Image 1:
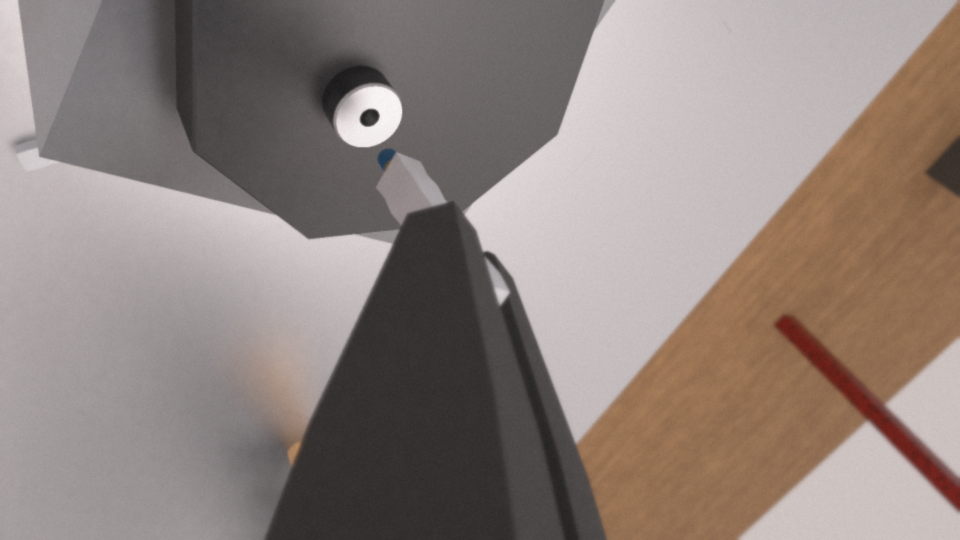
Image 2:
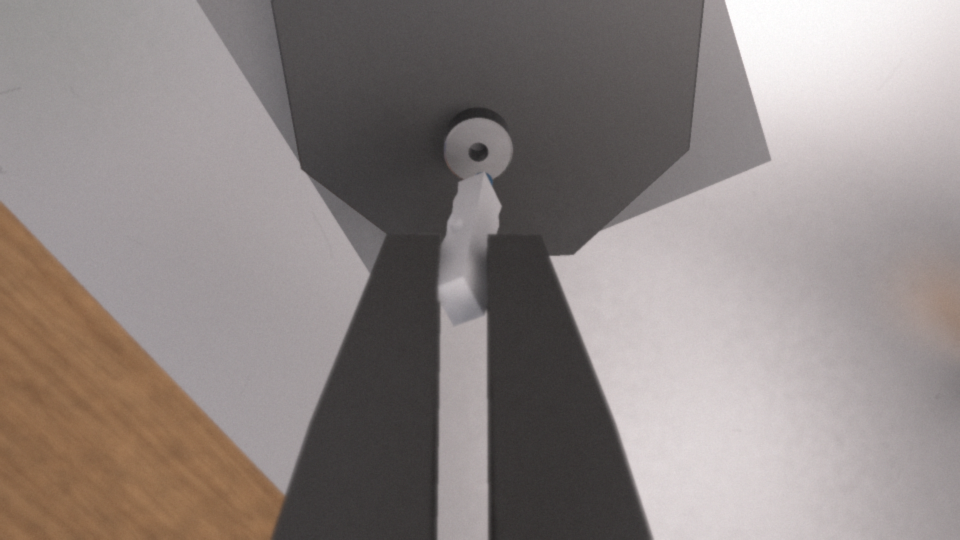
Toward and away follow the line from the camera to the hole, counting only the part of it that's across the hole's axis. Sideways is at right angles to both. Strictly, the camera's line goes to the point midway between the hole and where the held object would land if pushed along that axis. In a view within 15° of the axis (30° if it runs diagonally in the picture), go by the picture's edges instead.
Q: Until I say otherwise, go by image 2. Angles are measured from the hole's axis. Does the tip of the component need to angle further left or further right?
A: Further left
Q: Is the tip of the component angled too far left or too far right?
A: Too far right
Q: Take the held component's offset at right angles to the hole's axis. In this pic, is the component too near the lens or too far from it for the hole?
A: Too far
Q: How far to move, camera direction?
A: 1.4 mm toward the camera.
